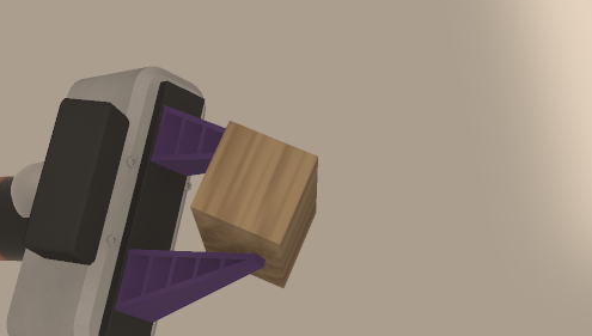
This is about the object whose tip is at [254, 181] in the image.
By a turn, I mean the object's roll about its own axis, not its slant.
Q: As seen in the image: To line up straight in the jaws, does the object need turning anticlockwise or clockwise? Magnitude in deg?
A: 12 deg anticlockwise
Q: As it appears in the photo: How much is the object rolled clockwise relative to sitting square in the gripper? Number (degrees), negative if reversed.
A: 12
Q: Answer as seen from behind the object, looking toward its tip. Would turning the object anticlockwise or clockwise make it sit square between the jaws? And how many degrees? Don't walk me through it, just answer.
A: 12 deg clockwise
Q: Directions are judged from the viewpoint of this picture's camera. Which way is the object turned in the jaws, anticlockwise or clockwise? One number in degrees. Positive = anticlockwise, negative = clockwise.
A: -12
